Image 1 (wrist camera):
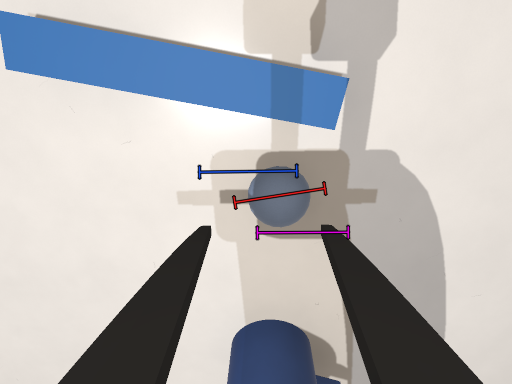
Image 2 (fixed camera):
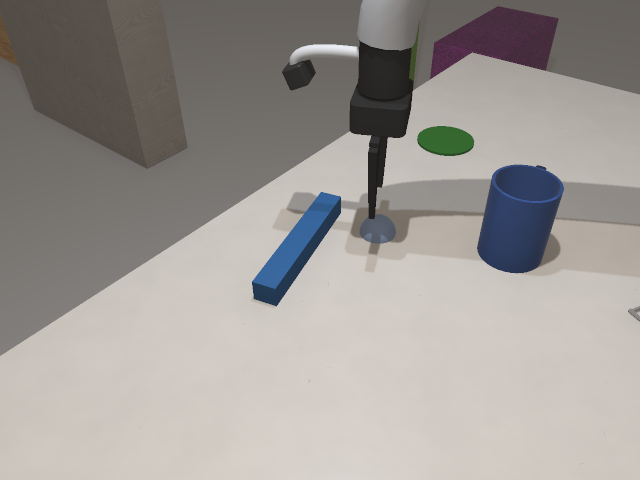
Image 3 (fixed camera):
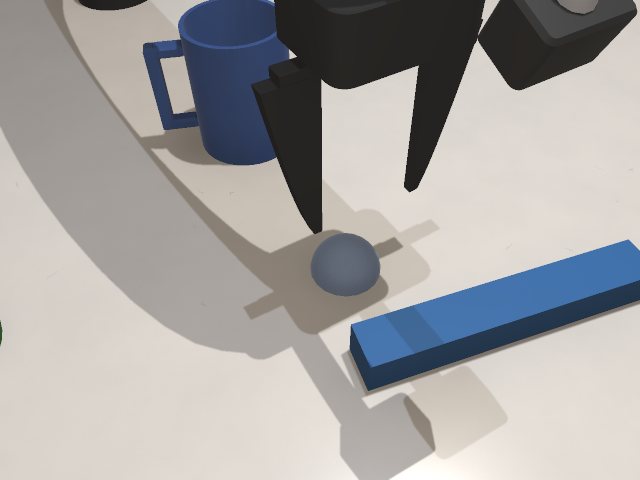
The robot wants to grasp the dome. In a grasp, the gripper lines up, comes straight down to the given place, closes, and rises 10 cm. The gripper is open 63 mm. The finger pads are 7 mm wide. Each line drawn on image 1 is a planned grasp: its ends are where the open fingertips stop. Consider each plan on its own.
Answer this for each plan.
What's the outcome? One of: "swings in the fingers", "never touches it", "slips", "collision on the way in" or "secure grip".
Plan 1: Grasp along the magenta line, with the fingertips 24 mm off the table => never touches it
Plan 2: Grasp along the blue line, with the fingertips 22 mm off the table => never touches it
